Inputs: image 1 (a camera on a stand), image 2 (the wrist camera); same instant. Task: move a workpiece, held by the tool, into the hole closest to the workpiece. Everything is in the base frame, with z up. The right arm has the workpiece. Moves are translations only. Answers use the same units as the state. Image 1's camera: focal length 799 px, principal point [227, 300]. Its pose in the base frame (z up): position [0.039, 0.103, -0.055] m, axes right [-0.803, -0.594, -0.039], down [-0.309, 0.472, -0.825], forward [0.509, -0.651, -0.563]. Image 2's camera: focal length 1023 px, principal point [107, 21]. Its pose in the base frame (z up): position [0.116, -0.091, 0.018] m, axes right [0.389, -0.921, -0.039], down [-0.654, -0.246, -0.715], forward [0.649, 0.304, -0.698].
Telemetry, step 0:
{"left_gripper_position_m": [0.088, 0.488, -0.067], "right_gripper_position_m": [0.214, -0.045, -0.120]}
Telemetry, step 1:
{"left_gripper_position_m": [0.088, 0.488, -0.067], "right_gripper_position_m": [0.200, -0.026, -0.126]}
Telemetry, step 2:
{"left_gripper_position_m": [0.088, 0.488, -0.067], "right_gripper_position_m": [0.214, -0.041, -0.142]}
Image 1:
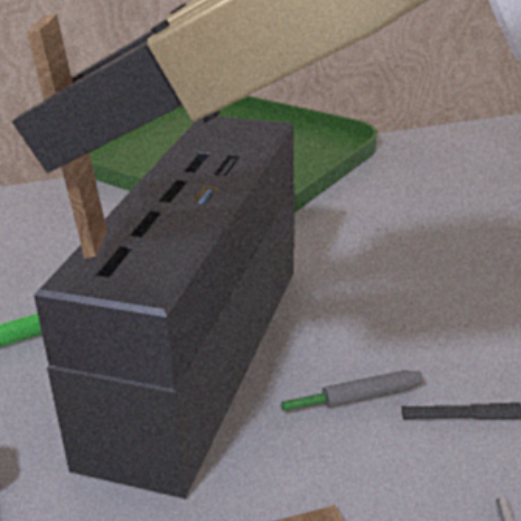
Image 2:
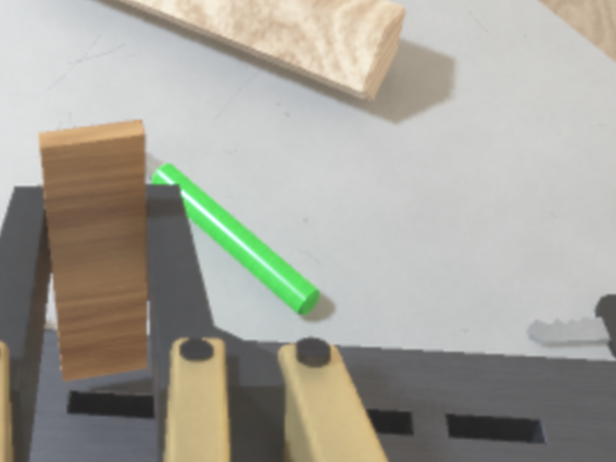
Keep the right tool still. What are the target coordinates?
[0.214, -0.041, -0.142]
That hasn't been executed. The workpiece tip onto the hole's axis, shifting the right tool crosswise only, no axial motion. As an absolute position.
[0.211, -0.044, -0.142]
